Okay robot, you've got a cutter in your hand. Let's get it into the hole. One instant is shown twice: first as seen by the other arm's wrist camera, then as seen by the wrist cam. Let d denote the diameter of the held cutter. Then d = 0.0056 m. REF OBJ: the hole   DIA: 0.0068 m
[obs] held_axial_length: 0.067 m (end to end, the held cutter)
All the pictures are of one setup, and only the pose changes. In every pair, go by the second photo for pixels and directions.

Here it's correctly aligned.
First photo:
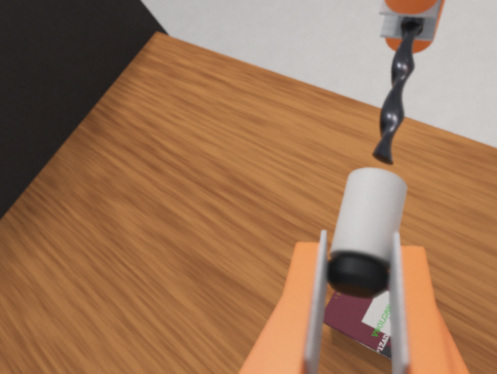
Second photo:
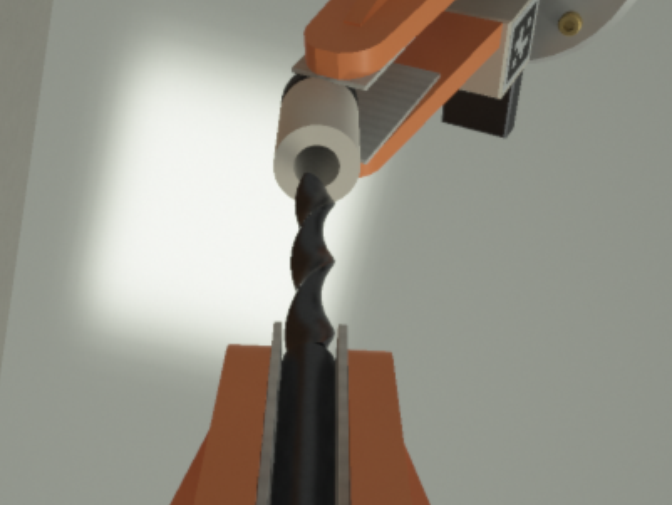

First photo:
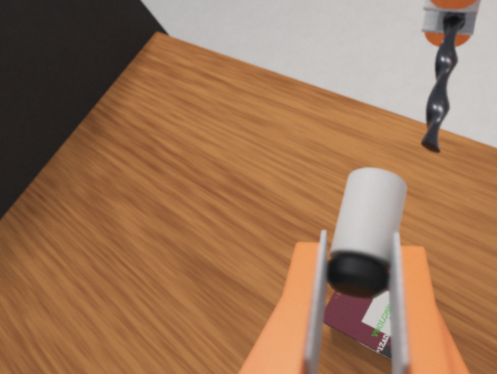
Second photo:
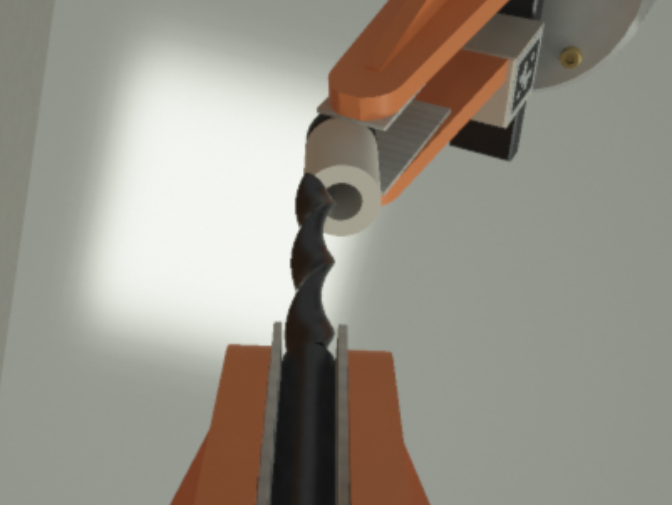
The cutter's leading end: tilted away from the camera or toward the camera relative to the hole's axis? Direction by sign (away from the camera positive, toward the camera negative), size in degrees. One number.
+0.1
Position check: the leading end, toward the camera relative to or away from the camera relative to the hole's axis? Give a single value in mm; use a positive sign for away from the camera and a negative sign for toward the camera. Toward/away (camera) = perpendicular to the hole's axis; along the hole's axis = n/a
-9.7
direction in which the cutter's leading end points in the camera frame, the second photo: [0.06, -0.67, 0.74]

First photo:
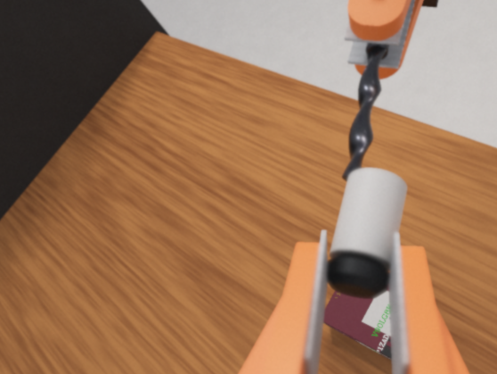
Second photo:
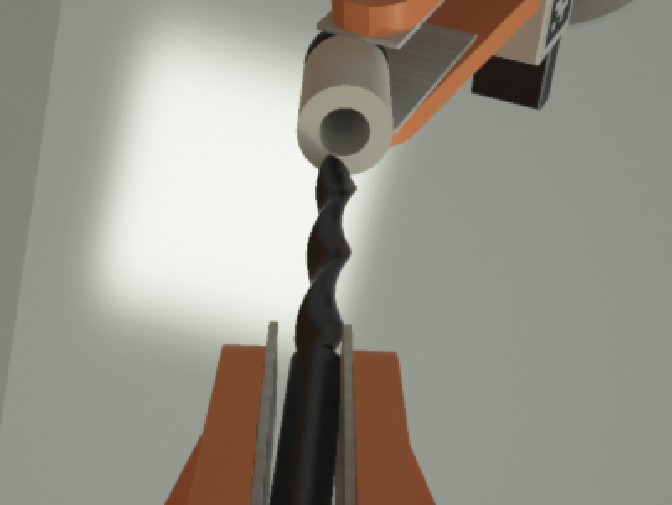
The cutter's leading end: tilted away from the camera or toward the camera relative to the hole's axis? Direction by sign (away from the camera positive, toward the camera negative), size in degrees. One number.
-3.2
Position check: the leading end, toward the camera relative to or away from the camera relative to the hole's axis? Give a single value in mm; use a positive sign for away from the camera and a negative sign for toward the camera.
+5.4
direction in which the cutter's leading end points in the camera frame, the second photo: [0.12, -0.72, 0.68]

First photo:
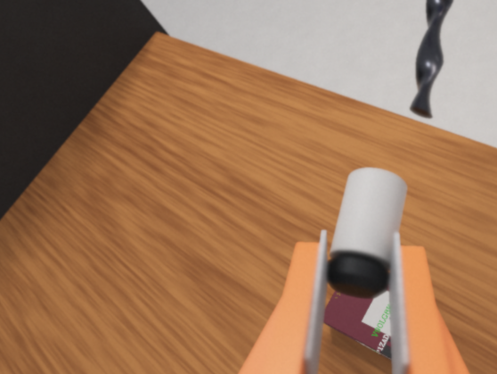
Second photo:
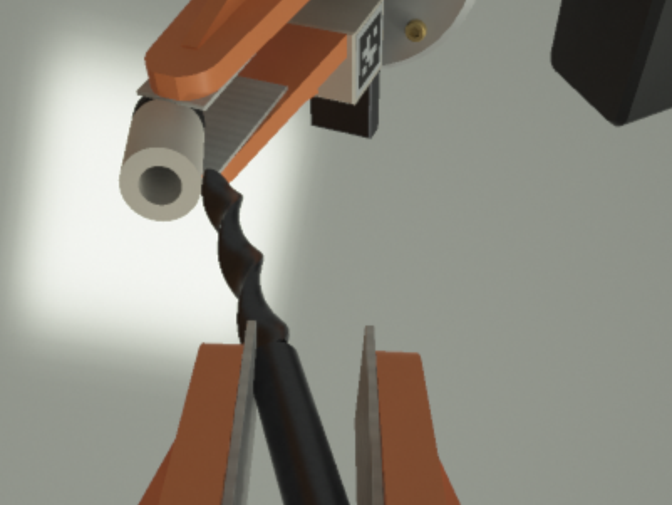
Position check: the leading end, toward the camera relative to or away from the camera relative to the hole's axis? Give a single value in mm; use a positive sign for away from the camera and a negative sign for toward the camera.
-8.0
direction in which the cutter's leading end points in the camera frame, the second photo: [-0.20, -0.67, 0.71]
